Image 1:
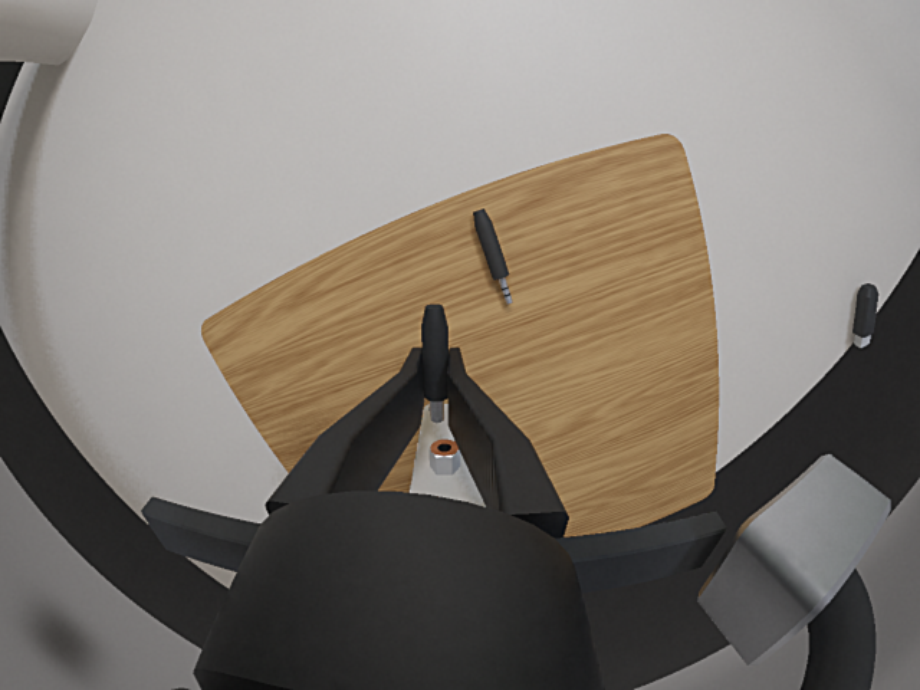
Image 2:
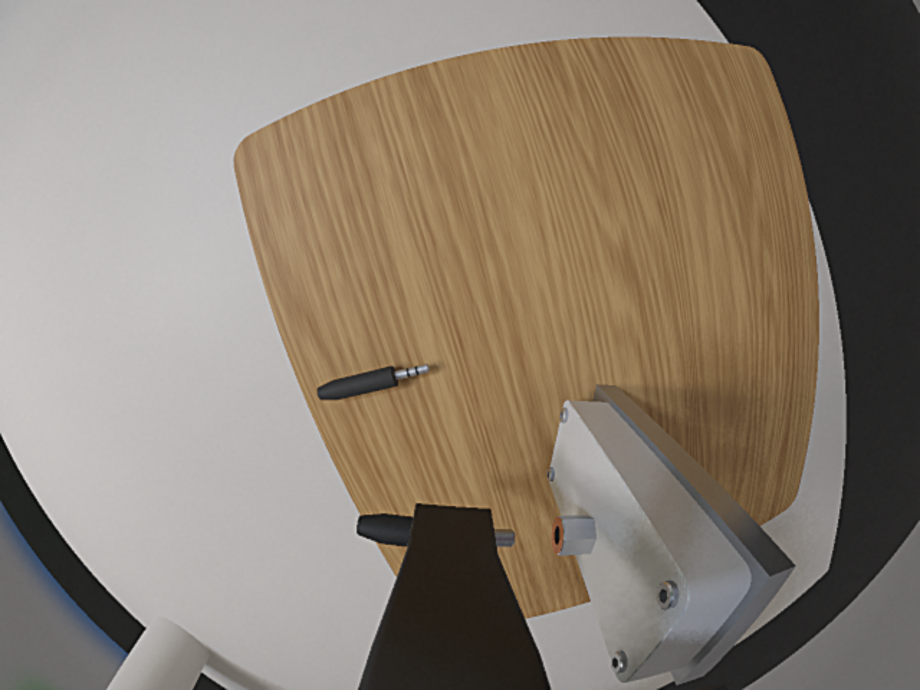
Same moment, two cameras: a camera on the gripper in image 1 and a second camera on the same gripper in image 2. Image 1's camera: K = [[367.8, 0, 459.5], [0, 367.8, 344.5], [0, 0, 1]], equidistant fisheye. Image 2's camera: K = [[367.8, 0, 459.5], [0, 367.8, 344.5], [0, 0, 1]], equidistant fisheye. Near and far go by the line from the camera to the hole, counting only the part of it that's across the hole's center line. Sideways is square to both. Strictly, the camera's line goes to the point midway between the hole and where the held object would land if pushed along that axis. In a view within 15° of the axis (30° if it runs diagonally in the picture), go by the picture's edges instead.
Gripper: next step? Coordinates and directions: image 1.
Move the gripped part 2.3 mm right and 1.6 mm toward the camera. Then slide it straight in.
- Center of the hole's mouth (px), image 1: (444, 447)
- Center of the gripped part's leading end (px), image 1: (437, 420)
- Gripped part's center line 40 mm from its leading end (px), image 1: (434, 320)
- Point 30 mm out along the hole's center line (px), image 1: (442, 381)
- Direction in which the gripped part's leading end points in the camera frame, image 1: [0.00, 0.92, 0.38]
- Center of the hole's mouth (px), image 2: (557, 535)
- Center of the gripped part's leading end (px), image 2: (513, 538)
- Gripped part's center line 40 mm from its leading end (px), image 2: (375, 527)
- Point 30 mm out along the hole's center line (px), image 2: (453, 532)
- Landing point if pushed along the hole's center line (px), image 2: (554, 538)
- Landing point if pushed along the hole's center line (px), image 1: (438, 445)
